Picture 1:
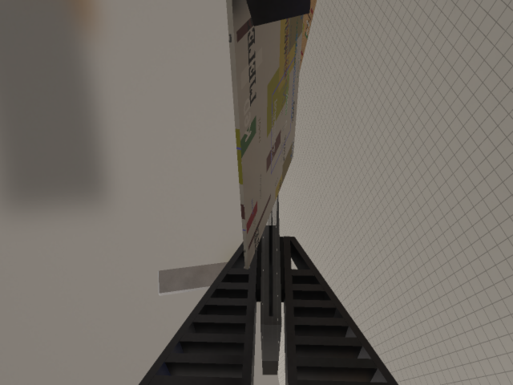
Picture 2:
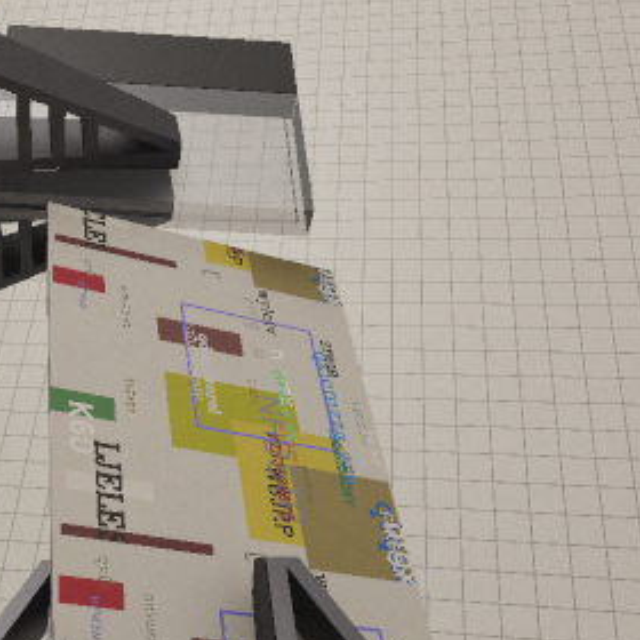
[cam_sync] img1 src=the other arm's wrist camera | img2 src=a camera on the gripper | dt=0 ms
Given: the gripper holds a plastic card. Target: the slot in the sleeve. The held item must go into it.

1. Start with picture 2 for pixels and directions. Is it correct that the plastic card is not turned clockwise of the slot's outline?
No
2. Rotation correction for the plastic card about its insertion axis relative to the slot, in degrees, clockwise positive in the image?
-16.6
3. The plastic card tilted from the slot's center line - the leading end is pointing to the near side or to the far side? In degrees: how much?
Near side, 0.8°
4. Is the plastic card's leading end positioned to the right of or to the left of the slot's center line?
Right
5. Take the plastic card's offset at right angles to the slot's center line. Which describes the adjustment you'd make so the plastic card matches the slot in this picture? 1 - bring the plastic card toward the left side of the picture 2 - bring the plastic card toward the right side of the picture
1
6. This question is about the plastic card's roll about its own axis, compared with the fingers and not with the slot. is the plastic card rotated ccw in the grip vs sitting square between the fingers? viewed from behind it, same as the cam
no
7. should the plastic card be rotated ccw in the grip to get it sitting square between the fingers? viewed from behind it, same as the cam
yes
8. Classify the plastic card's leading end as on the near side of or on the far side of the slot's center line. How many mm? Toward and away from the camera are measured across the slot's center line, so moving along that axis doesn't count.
Far side, 1.6 mm
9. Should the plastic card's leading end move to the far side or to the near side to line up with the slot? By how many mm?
Near side, 1.6 mm
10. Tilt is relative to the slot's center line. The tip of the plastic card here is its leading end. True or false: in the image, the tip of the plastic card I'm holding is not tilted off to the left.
False
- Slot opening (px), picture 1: [270, 234]
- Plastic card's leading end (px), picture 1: [273, 204]
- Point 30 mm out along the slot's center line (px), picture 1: [271, 171]
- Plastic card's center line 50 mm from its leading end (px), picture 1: [276, 57]
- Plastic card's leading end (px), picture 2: [196, 239]
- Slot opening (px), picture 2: [144, 213]
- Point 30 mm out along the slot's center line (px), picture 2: [141, 337]
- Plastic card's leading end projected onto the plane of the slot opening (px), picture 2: [195, 220]
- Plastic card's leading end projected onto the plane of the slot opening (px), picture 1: [272, 213]
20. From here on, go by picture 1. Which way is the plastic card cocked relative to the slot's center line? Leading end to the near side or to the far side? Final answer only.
Near side
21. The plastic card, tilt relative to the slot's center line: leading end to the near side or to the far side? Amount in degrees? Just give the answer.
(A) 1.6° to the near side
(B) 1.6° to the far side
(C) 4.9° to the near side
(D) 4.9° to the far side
C
